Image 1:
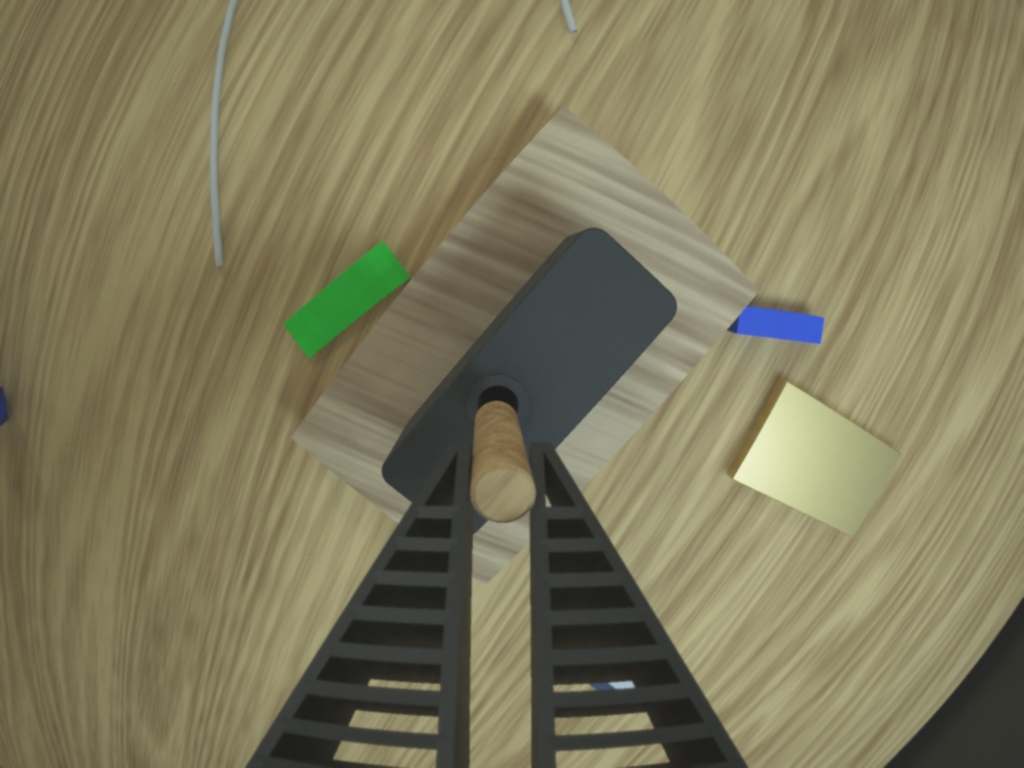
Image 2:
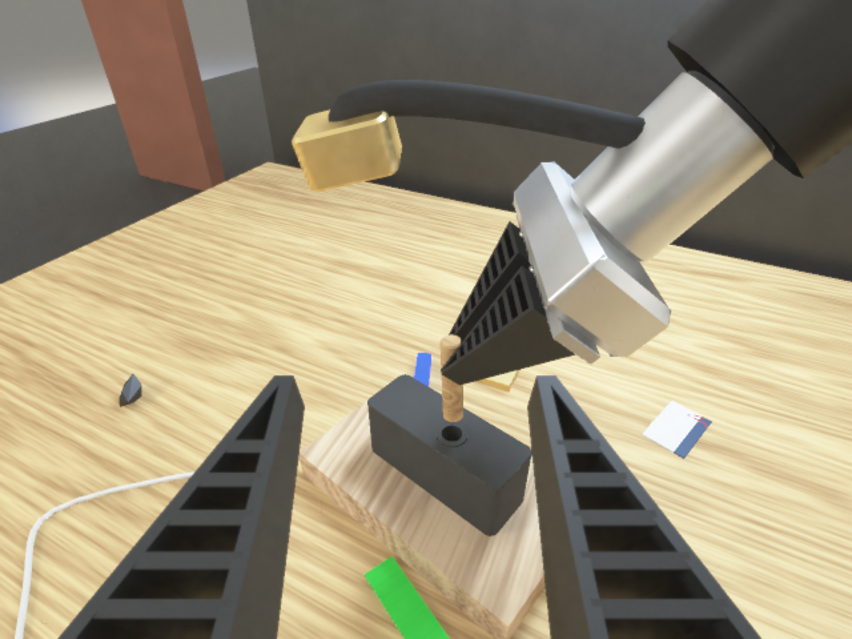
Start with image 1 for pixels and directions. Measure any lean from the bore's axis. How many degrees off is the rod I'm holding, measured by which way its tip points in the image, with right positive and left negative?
-2°
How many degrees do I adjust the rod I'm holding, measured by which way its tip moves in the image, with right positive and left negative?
2°
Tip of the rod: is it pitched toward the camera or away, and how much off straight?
Away, 3°
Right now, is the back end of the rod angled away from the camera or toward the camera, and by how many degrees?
Toward the camera, 3 degrees
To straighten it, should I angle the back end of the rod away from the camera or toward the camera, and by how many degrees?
Away from the camera, 3 degrees
